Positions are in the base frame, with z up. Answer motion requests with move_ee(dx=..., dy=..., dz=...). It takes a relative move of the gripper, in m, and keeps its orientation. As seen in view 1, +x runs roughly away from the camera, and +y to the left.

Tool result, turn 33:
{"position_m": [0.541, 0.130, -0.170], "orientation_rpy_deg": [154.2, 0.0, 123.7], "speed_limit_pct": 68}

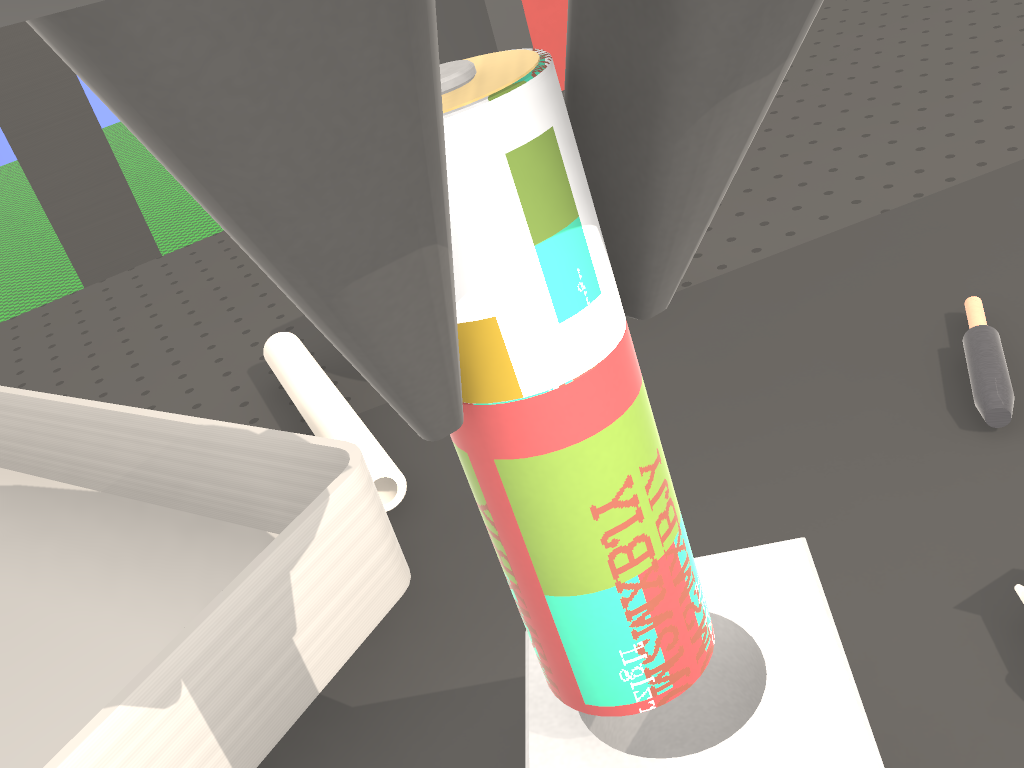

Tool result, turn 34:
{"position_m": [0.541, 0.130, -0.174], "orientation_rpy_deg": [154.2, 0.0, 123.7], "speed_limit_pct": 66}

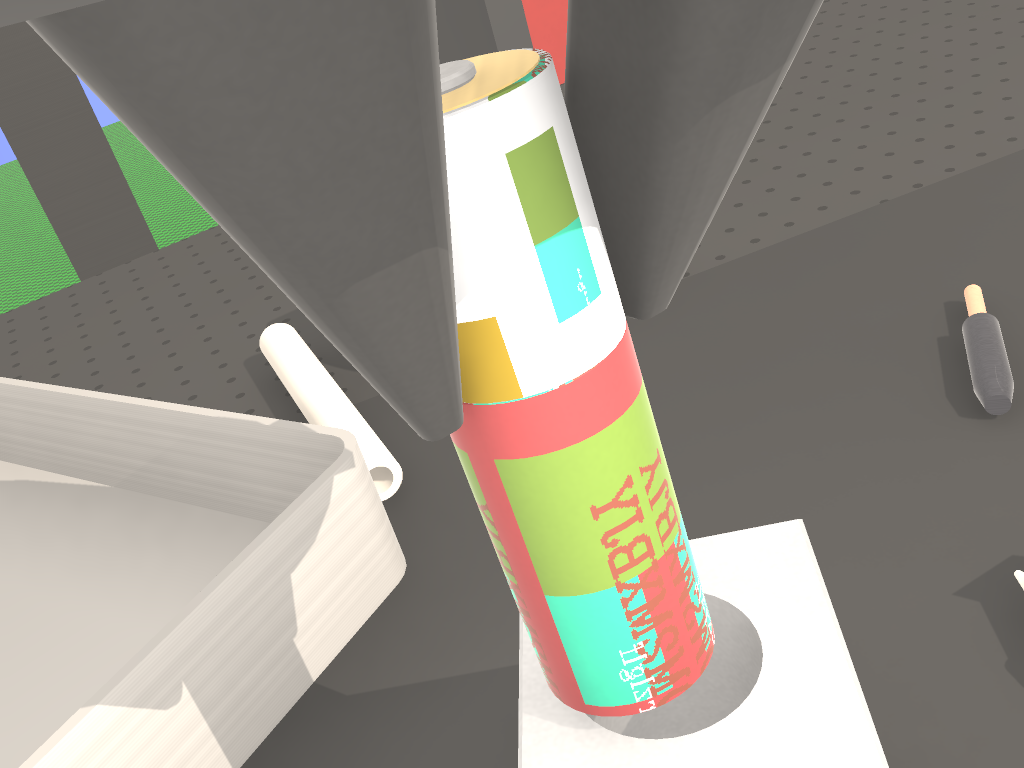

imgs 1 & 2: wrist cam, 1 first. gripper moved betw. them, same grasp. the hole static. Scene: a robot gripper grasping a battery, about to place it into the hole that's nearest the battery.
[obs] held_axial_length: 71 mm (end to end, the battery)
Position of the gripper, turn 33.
[0.541, 0.130, -0.170]
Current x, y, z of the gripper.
[0.541, 0.130, -0.174]
